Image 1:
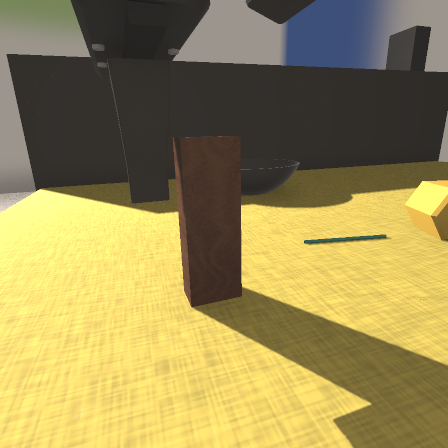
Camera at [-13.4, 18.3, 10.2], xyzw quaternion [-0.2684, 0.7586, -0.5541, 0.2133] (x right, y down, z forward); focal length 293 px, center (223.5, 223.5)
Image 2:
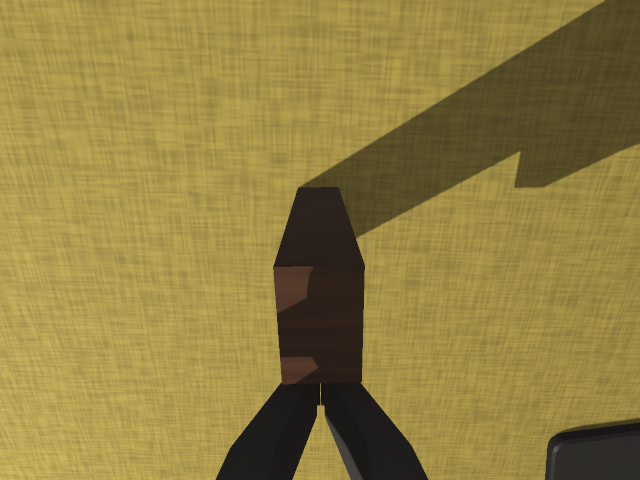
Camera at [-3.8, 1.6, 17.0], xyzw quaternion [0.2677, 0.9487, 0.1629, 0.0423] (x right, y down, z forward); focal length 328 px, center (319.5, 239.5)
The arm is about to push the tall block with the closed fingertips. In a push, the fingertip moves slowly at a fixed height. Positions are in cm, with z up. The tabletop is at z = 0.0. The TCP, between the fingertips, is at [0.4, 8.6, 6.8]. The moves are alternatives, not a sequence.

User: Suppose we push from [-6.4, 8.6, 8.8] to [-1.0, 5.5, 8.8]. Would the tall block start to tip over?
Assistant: Yes.

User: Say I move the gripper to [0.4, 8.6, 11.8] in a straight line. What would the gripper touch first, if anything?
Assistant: Nothing

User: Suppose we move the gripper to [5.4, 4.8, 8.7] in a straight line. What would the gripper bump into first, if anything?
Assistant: Nothing
